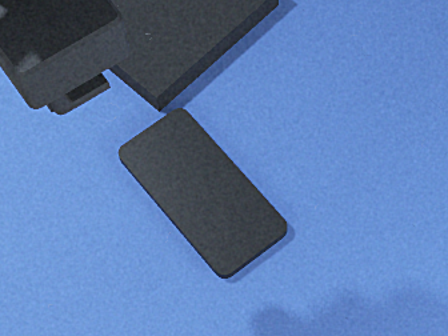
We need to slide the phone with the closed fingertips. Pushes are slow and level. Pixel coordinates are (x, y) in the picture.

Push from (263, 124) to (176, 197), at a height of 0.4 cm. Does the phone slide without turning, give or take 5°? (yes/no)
no
